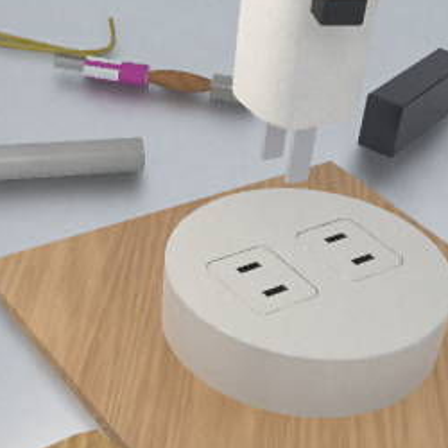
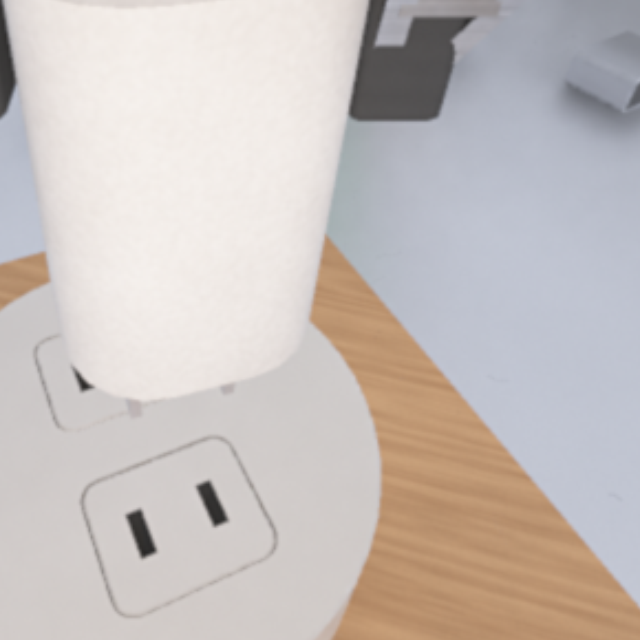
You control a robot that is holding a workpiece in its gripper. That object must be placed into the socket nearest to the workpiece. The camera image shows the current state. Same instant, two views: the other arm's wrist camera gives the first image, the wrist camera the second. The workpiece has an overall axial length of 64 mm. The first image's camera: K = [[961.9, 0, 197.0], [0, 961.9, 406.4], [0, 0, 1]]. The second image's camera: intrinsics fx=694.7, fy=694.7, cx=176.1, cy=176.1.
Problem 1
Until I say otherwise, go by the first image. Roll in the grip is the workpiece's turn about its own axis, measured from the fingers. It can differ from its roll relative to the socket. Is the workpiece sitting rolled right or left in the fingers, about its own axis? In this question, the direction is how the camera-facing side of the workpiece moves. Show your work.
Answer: Across its tip, its midline runs from (273, 171) to (293, 167)
Square in the fingers, that would run from (271, 170) to (295, 169)
So it's rolled about 16° right
=> right

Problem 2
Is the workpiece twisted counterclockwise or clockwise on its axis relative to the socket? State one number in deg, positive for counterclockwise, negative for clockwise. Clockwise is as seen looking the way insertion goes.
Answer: -7

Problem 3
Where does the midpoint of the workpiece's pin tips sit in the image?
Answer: (283, 169)

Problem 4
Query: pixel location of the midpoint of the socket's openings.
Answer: (261, 278)

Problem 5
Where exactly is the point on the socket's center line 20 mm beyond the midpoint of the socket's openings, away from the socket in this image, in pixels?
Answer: (270, 218)

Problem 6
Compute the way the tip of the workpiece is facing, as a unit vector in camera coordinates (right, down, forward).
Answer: [-0.07, 0.73, 0.68]

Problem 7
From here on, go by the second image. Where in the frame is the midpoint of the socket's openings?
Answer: (177, 517)

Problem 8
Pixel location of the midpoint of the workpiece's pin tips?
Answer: (176, 387)

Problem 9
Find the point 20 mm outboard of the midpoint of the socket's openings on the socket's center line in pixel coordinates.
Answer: (177, 454)

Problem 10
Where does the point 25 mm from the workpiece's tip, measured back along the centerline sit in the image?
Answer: (176, 258)

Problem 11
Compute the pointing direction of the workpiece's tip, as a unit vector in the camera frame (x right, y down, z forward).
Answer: [0.00, 0.77, 0.63]

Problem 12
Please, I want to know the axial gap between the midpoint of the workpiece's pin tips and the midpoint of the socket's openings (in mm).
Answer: 34.7

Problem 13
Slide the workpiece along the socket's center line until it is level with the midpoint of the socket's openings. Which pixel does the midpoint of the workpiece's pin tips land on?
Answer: (176, 508)

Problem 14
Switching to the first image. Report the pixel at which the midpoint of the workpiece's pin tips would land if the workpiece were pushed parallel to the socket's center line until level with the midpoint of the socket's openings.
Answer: (267, 278)

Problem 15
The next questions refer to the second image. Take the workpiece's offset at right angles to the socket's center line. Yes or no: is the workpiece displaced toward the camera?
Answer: No
